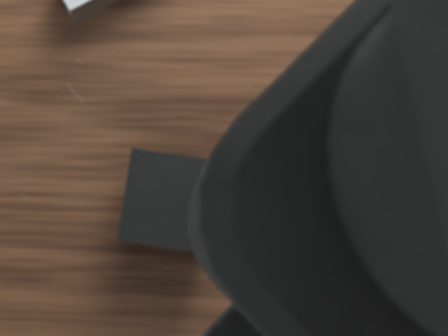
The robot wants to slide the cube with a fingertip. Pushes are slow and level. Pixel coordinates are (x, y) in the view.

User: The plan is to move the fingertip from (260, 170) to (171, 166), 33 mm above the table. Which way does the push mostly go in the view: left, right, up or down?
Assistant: left

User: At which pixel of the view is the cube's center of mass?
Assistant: (169, 202)

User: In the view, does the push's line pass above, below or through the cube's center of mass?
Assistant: Above it

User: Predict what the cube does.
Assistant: It slides, and turns counterclockwise by about 40° (seen from above).
